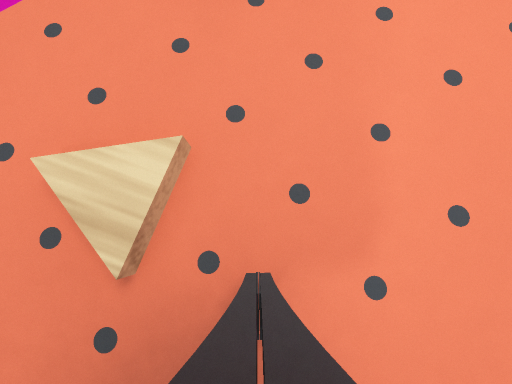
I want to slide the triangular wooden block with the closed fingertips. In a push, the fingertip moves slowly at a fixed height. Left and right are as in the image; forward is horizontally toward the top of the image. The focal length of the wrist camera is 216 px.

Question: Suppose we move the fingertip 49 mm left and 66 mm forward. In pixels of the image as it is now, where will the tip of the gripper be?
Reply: (153, 138)

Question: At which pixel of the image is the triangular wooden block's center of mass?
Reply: (119, 190)

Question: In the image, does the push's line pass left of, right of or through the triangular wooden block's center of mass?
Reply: Right of it

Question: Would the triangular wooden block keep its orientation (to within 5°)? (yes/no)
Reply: no

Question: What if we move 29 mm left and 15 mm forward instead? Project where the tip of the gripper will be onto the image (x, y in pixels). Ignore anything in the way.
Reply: (189, 254)

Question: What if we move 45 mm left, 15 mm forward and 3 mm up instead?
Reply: (147, 253)
